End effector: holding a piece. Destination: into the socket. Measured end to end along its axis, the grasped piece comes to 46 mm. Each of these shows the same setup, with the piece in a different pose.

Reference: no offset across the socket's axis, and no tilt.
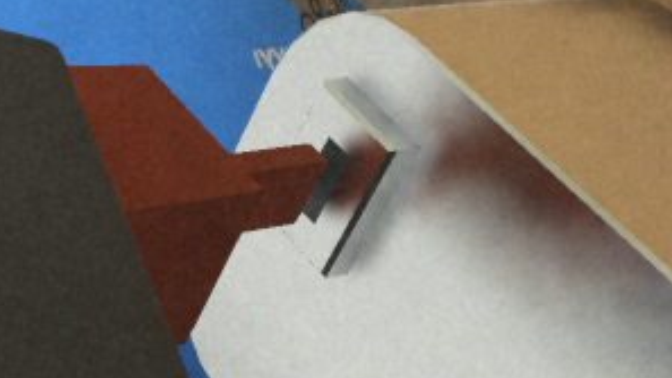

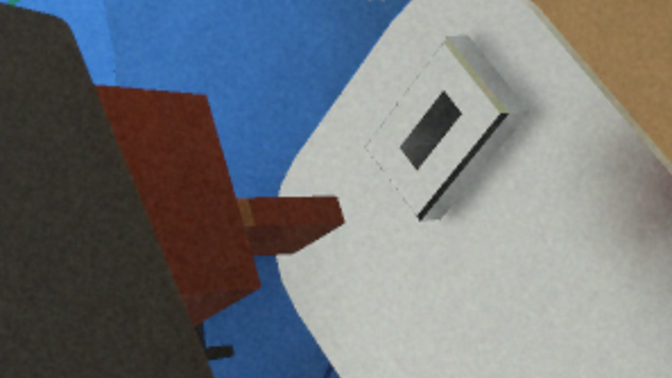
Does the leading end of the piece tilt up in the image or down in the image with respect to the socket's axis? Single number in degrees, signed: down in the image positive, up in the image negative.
3.6
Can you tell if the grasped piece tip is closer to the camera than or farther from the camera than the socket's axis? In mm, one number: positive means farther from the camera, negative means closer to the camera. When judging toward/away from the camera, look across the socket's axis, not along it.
-2
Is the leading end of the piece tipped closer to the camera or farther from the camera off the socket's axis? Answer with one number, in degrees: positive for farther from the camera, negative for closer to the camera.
-1.0
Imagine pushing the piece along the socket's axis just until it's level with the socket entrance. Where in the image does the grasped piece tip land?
(458, 209)
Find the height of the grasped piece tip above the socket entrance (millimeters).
16

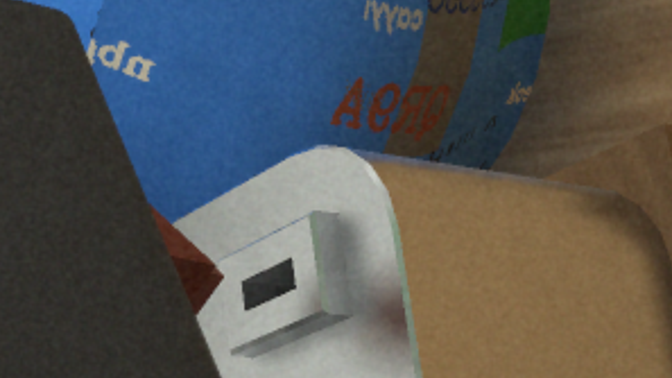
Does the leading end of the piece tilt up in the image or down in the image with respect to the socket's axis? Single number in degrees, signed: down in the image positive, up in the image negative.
1.6
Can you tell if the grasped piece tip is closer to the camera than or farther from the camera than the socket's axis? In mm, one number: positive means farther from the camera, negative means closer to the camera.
1
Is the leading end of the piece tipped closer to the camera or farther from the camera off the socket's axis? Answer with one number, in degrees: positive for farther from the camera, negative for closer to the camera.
21.5
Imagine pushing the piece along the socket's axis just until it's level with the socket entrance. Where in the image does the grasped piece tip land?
(257, 303)
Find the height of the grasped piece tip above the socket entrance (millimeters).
6

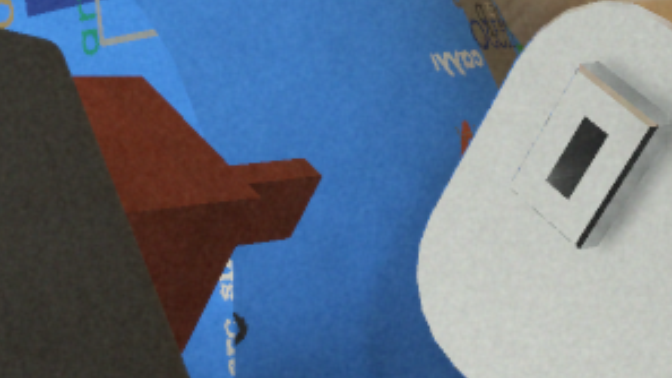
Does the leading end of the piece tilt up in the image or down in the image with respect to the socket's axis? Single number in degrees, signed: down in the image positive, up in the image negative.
1.4
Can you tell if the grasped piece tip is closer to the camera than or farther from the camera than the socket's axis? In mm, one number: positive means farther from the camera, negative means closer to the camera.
5
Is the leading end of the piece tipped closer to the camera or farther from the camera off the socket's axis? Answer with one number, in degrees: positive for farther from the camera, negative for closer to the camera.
0.9
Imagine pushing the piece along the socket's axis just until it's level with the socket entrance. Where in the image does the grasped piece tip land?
(521, 162)
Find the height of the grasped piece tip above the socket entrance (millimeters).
26

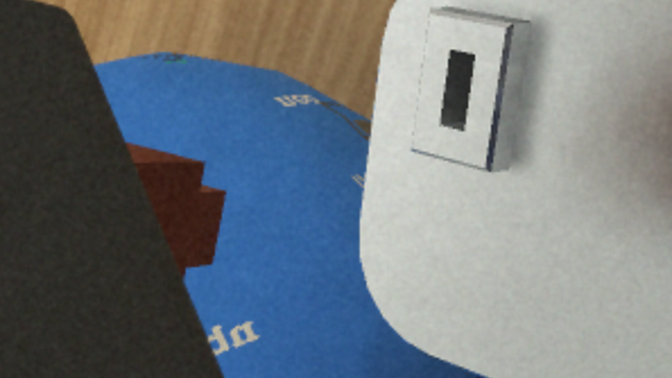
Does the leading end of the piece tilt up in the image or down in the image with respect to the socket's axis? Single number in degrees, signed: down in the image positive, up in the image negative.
2.6
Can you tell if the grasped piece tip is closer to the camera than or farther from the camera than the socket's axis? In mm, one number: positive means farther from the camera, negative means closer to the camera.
6
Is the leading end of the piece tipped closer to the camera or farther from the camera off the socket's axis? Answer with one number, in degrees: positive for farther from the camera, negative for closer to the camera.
14.5
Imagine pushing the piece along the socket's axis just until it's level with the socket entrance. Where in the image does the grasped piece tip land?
(410, 188)
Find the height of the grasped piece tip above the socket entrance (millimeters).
25

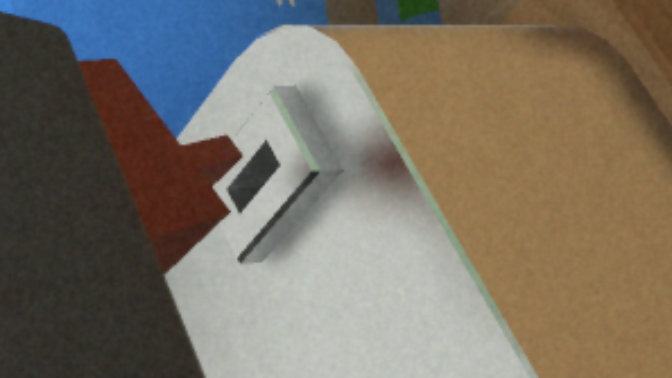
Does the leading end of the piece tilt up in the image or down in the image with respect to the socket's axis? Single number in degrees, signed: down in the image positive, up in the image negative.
-6.6
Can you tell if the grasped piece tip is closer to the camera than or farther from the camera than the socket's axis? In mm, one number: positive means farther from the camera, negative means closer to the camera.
-1
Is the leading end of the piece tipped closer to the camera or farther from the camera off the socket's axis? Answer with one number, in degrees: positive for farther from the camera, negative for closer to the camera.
18.6
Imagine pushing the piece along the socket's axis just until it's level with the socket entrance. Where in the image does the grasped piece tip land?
(263, 166)
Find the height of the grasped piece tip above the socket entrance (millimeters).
5

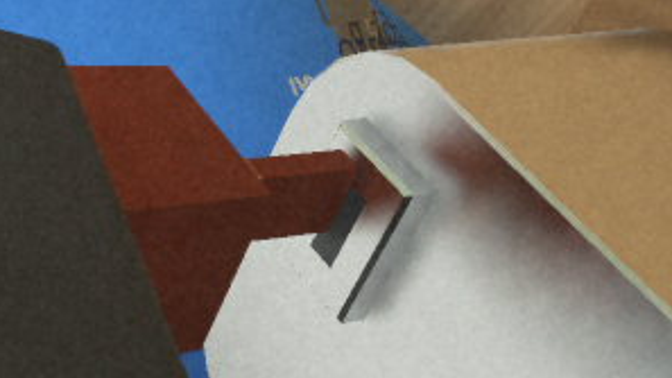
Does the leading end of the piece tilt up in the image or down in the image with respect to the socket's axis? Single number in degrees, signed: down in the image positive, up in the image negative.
1.1
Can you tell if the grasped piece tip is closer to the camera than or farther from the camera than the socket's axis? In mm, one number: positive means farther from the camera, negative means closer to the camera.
-1
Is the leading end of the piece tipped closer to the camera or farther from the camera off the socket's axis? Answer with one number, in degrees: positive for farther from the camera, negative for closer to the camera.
-3.3
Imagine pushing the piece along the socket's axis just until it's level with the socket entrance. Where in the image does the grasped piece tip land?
(339, 190)
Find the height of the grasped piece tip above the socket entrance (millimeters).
0

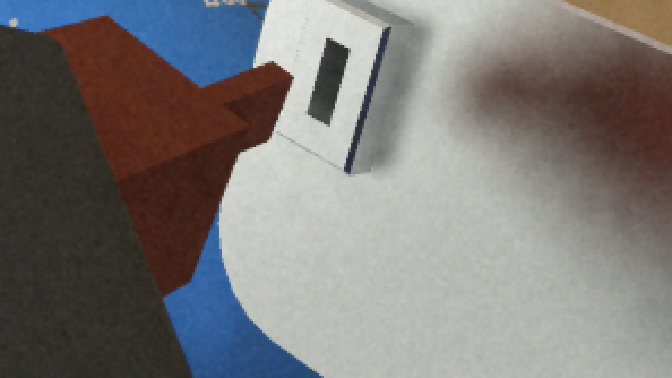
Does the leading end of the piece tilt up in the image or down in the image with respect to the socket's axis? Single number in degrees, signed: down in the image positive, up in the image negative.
-10.5
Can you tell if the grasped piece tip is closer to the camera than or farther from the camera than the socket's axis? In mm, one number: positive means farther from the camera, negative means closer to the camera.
-2
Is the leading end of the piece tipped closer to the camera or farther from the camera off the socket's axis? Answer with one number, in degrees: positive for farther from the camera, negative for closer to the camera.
4.3
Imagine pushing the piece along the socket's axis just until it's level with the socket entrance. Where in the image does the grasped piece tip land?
(347, 92)
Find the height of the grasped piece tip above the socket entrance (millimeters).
8
